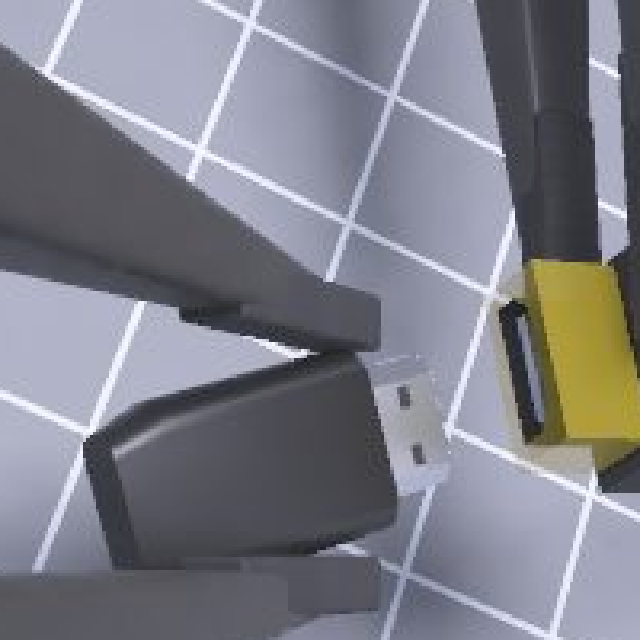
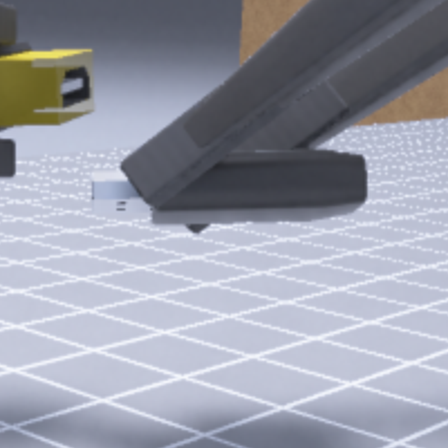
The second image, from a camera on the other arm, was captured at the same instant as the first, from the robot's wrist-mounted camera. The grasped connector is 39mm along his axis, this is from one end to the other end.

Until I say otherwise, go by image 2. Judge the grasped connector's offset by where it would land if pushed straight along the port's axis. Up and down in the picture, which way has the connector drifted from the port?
Down
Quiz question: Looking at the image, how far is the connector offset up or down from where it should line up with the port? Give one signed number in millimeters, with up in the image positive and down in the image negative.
-15.8 mm
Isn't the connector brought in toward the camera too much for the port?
No
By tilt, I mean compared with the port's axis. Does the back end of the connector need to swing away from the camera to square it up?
No
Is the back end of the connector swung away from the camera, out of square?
Yes
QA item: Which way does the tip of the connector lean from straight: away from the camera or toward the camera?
The tip leans 15.9° toward the camera.
